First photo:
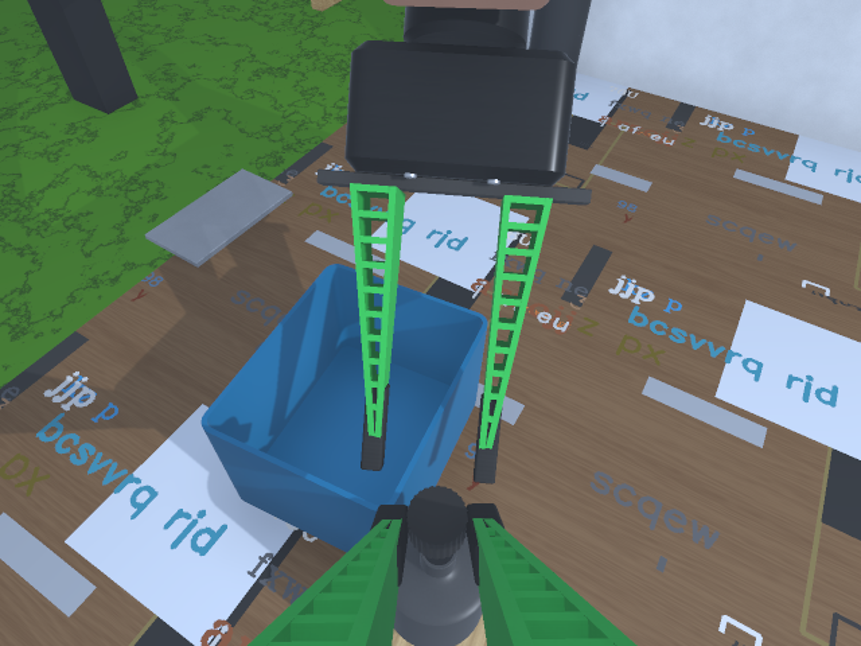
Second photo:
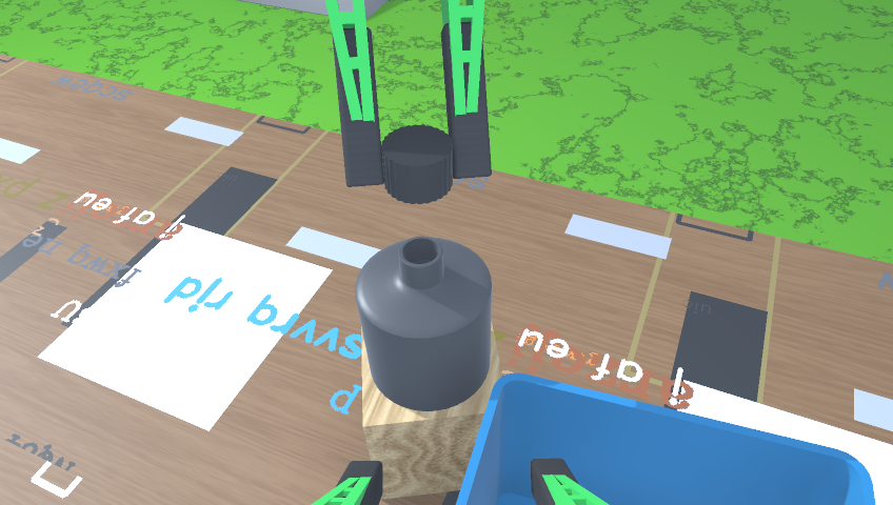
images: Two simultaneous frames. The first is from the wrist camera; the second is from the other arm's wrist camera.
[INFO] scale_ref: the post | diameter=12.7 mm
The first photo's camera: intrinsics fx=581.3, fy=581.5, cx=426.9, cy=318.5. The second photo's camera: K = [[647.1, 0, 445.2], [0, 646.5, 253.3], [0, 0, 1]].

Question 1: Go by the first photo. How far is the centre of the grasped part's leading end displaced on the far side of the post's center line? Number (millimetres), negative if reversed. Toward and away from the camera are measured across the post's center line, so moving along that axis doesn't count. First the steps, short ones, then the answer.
The first photo: lower end at (437, 529), post at (438, 549)
The second photo: lower end at (418, 182), post at (420, 251)
Let g be the gap along the axis, d the offset away from the first photo's camera, and s the offset to the right in the first photo
s ≈ -1.0 mm
In the first photo it looks 5.7 mm out along the axis: 0.33 g + 0.94 d + 0.01 s = 5.7
In the second photo it looks 17.9 mm out along the axis: 0.72 g - 0.7 d + 0.05 s = 17.9
Solving: g = 23.0 mm, d = -2.0 mm
So: -2.0

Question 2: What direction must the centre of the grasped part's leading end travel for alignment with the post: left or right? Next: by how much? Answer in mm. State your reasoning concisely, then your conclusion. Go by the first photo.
Lower end at (437, 529), post at (438, 549)
Gap along the axis ≈ 23.1 mm
Pushed straight on, it lands at (435, 555)
Its miss has a component of 2.9 px left
Scale that way ≈ 2.96 px/mm
Offset = 2.9 / 2.96 = 1.0 mm
So: 1.0 mm right

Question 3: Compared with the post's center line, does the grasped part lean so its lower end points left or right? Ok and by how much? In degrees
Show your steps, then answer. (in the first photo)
Lower end at (437, 529)
10 mm back along its center line: (437, 516)
If it were straight, that would be at (438, 516)
The difference has a component of 1.3 px left
At about 3.4 px/mm, that's 1.3 / 3.4 = 0.4 mm
Its back end leans asin(0.4 / 10) = 2° that way, so its lower end points right
So: 2° right
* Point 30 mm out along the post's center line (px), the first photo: (442, 514)
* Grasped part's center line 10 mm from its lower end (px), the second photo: (417, 150)
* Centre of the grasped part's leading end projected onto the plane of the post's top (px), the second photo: (423, 245)

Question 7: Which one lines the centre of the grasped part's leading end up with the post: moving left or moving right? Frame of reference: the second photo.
Left

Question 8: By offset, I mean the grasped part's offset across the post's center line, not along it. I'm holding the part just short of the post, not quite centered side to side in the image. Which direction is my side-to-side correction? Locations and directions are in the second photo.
Leftward.
